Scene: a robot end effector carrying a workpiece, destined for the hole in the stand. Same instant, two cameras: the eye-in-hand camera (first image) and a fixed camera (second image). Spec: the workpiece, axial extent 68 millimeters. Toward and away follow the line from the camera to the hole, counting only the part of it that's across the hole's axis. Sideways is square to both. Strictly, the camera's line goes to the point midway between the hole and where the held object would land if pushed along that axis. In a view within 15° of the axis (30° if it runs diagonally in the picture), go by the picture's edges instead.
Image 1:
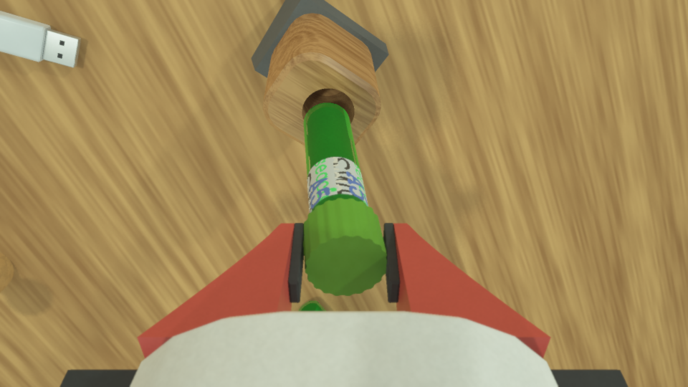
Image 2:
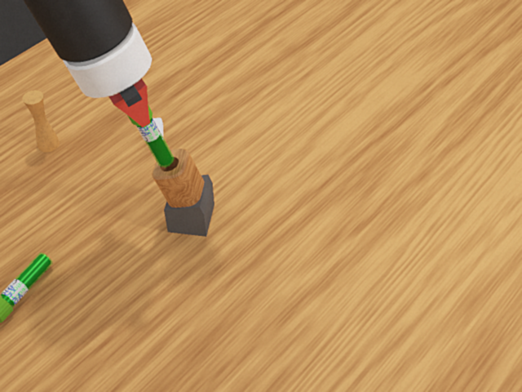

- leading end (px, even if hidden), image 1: [326, 122]
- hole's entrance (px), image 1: [328, 112]
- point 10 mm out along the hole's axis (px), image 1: [328, 127]
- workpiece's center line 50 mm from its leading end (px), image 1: [339, 218]
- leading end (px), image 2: [166, 161]
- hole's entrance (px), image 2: [169, 164]
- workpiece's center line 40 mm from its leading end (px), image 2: [148, 129]
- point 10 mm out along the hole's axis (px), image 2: [165, 156]
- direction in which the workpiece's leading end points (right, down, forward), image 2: [0.27, 0.62, 0.74]
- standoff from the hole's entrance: 4.2 mm
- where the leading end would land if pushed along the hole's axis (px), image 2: [168, 164]
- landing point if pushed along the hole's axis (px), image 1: [326, 116]
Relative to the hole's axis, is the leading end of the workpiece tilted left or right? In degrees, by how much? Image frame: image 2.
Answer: 0°
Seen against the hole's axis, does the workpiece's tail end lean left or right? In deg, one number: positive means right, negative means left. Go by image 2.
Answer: 0
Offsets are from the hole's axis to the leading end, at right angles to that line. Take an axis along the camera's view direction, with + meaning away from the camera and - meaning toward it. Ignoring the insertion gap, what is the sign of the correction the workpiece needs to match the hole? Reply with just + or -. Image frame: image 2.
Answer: -
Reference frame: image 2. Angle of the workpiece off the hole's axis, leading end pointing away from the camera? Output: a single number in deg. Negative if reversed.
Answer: 3
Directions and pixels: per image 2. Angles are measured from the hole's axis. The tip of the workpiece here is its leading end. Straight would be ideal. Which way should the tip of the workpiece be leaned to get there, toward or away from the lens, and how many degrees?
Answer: Toward the lens, 3°
